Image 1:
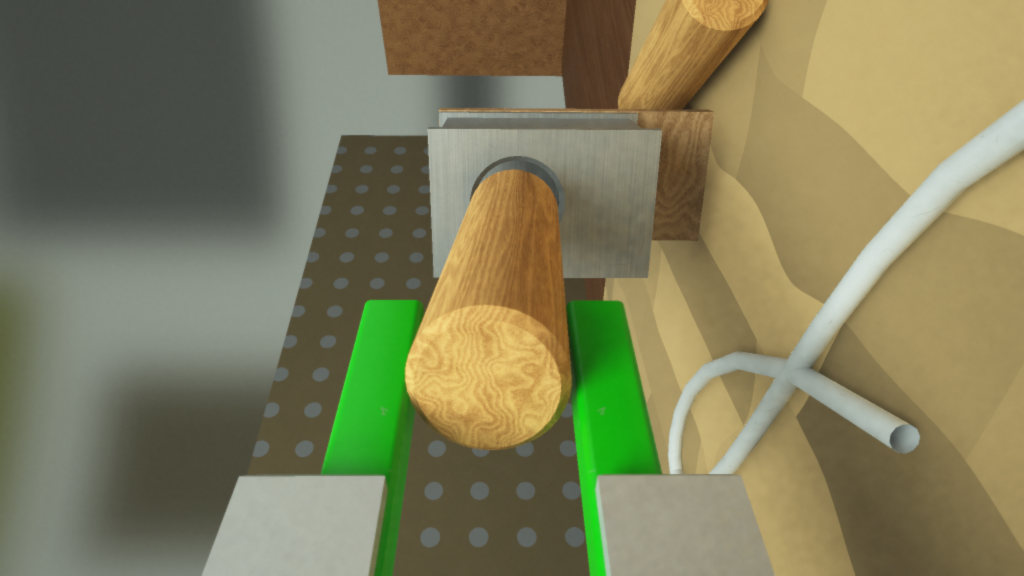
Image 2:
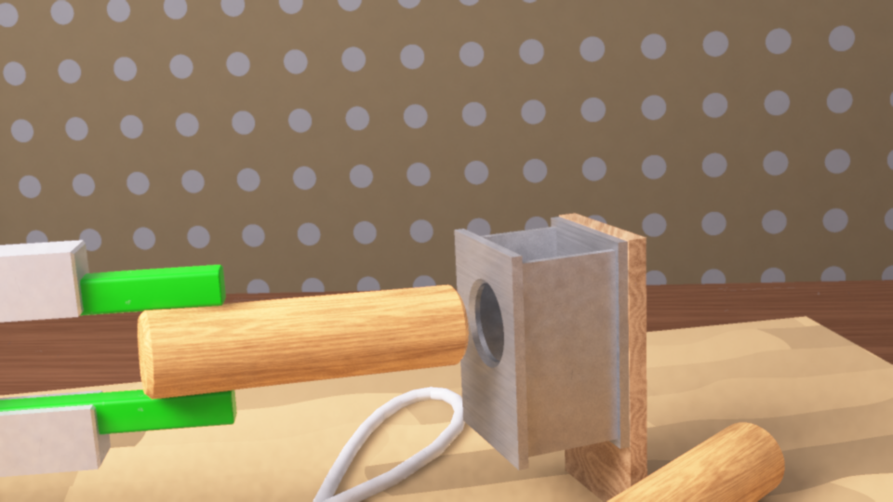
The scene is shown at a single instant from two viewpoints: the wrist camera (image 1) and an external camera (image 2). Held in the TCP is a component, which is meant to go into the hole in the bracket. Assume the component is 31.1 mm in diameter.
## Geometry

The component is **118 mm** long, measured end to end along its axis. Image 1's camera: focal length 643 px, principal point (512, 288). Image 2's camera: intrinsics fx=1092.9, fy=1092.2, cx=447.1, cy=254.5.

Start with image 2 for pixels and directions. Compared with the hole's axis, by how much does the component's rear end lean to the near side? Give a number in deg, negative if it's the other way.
+1

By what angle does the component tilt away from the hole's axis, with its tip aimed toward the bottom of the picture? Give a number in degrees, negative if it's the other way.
+3

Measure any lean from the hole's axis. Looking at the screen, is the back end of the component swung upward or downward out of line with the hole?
upward

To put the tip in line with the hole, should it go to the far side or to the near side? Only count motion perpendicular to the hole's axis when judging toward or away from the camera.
Far side

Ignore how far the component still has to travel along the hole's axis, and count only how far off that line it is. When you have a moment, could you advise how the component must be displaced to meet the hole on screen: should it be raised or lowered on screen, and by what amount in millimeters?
Lowered, 1 mm

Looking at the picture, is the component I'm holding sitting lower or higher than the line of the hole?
higher
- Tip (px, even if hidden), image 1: (513, 212)
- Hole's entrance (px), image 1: (517, 203)
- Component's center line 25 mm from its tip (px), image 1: (510, 233)
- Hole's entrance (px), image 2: (485, 323)
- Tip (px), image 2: (455, 324)
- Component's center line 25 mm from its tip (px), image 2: (394, 330)
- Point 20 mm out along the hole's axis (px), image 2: (438, 330)
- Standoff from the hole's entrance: 13 mm
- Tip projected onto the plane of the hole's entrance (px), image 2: (485, 319)
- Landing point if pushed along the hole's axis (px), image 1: (513, 202)
